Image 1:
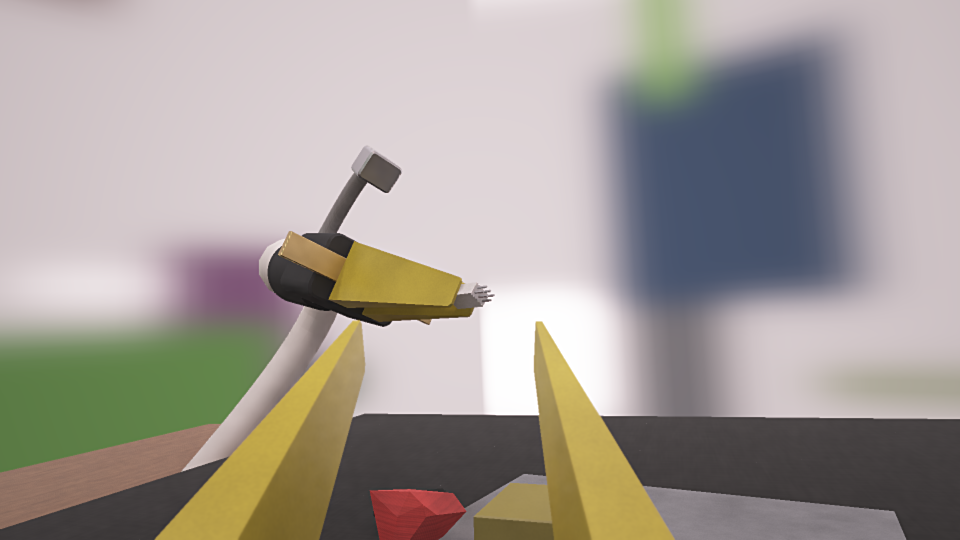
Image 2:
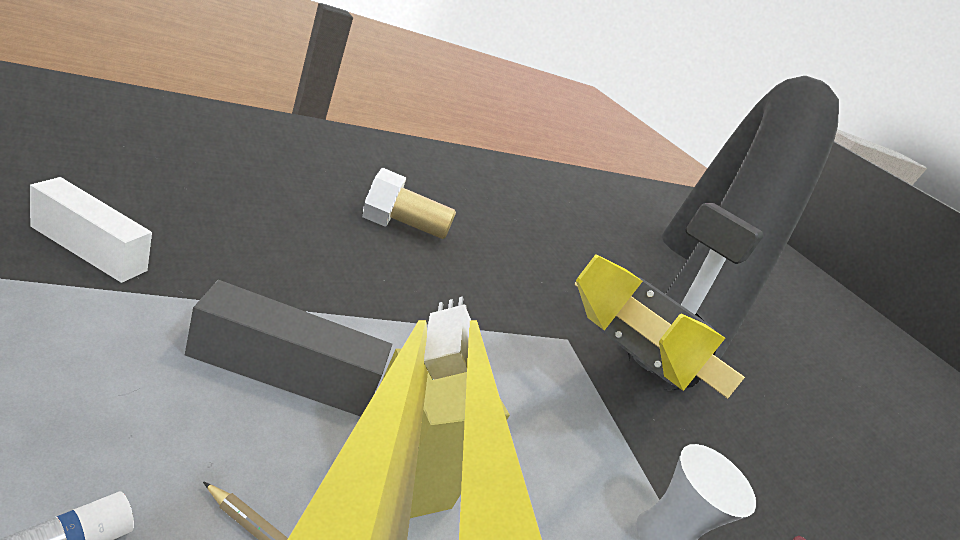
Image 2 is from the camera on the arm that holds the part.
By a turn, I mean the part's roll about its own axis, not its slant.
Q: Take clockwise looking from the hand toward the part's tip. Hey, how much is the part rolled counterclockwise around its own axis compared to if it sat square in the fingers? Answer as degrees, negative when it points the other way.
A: 19
